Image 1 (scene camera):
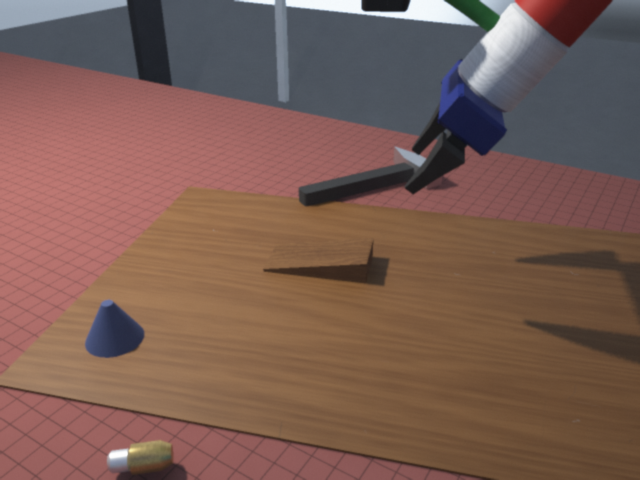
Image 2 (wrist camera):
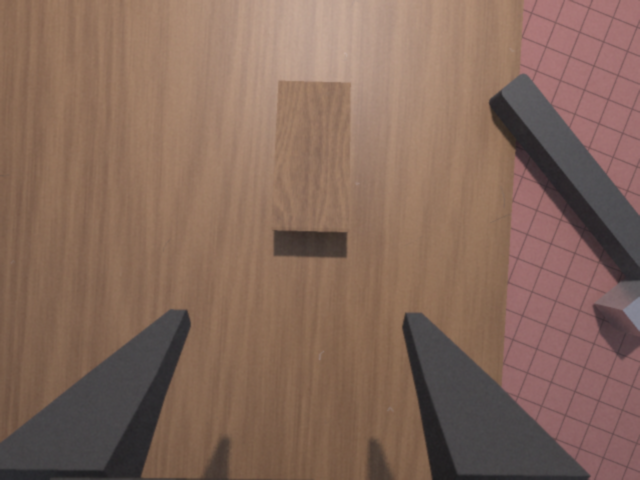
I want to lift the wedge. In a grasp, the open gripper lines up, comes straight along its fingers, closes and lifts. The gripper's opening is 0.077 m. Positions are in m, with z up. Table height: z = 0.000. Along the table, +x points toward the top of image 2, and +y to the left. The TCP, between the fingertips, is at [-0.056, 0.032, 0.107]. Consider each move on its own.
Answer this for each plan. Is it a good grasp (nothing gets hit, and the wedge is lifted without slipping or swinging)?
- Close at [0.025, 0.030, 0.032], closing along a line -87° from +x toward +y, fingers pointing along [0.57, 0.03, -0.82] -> No
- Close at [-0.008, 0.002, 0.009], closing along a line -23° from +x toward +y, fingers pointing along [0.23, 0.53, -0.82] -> No
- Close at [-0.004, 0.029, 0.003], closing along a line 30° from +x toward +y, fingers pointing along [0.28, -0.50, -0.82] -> No
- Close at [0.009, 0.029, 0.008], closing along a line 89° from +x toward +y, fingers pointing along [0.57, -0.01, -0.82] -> Yes
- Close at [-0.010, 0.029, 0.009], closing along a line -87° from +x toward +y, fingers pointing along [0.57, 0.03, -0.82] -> Yes
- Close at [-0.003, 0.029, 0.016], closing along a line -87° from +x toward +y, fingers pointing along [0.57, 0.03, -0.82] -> Yes
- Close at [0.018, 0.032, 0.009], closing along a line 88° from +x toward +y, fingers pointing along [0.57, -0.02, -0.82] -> Yes
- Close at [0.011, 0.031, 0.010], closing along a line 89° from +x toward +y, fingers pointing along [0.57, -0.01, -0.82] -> Yes
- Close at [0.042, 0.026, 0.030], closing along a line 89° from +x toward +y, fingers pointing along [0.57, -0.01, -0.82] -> No
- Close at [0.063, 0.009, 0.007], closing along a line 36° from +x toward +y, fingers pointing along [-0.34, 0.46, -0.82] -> No
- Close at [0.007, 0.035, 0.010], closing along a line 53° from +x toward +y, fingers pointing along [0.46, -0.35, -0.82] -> No
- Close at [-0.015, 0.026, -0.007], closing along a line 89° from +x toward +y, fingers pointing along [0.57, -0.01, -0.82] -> No
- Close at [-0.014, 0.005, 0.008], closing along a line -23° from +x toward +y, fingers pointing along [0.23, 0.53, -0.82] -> No
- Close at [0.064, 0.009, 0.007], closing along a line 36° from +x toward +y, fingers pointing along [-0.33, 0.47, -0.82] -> No
